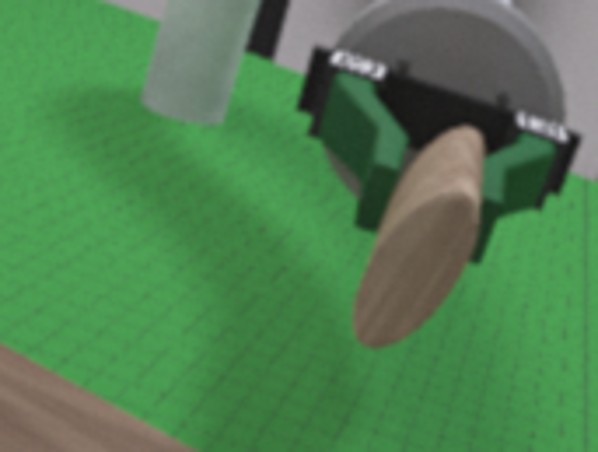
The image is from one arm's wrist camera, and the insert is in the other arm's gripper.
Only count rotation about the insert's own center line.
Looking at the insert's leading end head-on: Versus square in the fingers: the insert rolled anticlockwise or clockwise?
clockwise
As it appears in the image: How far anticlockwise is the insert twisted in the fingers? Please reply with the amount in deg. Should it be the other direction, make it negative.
-14
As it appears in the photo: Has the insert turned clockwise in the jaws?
yes
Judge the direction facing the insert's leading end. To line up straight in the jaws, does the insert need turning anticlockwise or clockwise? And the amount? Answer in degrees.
anticlockwise, 14°
